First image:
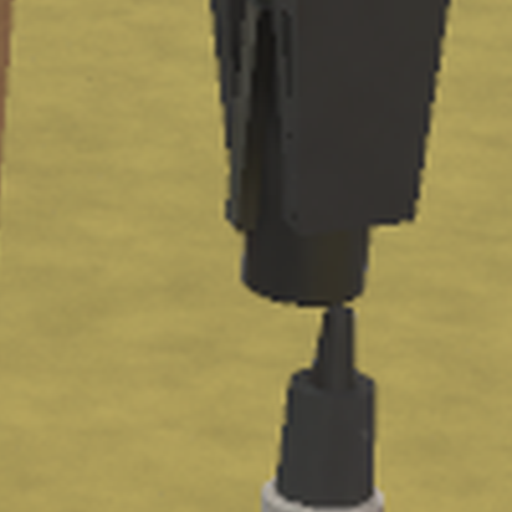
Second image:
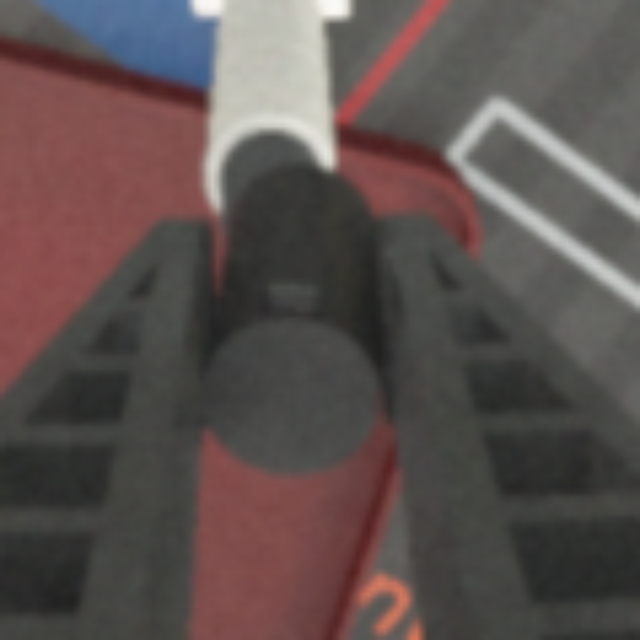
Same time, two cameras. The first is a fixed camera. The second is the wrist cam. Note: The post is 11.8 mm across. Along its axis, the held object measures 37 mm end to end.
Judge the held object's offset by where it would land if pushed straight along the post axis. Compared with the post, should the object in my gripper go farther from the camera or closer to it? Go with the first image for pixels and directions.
It should go closer to the camera.

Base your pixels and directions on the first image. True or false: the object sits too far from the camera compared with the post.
True
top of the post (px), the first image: (339, 310)
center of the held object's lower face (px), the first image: (302, 283)
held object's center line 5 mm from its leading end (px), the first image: (306, 244)
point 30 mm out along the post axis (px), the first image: (361, 68)
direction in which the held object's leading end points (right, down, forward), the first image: [-0.10, 0.98, 0.19]
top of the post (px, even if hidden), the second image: (270, 257)
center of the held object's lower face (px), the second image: (301, 231)
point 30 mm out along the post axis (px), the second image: (270, 390)
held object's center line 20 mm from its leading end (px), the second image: (296, 315)
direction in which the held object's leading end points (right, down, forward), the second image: [0.01, -0.30, 0.95]
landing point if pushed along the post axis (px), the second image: (301, 222)
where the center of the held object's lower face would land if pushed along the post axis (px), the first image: (300, 302)

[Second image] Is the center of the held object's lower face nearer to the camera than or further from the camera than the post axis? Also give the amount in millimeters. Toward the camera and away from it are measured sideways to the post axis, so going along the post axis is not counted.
4 mm nearer

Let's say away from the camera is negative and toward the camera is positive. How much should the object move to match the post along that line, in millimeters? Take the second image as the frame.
-4 mm
